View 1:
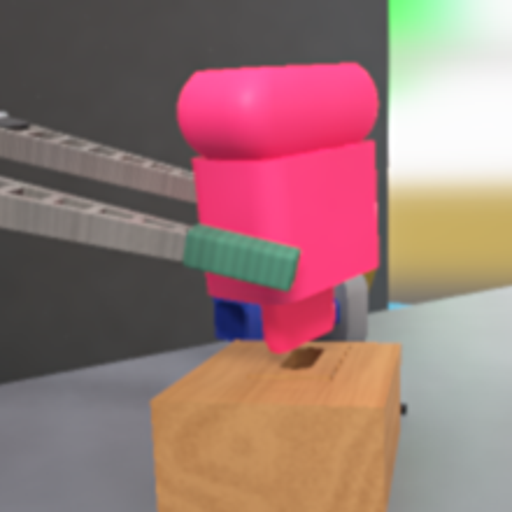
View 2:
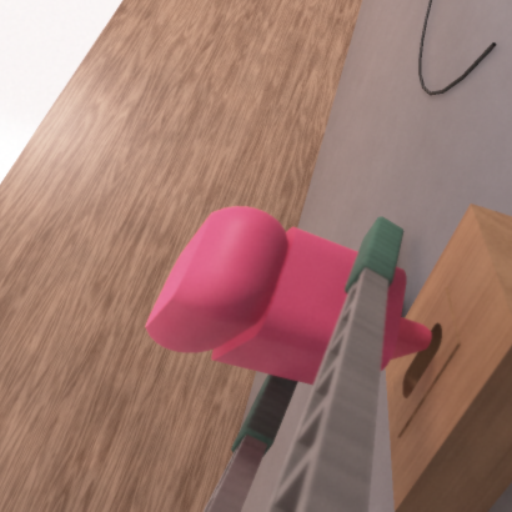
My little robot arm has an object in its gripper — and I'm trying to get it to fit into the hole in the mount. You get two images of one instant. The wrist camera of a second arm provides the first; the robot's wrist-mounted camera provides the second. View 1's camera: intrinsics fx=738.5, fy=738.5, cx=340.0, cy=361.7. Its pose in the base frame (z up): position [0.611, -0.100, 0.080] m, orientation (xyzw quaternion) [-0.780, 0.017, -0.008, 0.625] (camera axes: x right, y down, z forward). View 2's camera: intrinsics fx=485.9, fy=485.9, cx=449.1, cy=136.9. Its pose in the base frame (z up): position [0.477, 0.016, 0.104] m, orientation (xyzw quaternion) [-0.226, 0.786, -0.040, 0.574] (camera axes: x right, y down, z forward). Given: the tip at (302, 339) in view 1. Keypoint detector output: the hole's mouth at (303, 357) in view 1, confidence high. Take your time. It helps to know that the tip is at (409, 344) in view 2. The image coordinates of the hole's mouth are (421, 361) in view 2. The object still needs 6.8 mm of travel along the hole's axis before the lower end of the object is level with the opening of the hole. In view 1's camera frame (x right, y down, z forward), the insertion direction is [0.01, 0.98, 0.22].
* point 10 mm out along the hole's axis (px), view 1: (302, 325)
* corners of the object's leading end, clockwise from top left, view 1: (265, 350), (319, 325), (335, 328), (282, 354)
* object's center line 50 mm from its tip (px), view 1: (288, 164)
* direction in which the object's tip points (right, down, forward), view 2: [0.80, 0.44, 0.41]
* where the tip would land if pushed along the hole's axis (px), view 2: (427, 348)
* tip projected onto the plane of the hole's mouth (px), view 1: (302, 361)
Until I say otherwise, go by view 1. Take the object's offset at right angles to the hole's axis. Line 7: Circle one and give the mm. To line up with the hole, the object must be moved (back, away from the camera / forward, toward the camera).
Back, away from the camera, 5.4 mm
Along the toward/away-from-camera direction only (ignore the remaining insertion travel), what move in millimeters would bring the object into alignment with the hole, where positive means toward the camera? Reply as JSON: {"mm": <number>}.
{"mm": -5.4}
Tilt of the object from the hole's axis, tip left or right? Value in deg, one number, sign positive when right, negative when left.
3
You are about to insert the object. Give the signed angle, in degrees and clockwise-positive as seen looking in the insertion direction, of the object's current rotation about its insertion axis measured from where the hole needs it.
+28°
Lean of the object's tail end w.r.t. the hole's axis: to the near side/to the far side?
near side
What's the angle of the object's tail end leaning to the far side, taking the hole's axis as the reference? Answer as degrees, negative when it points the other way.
-9
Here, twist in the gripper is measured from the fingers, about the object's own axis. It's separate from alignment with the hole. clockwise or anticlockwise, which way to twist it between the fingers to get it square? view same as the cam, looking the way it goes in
anticlockwise
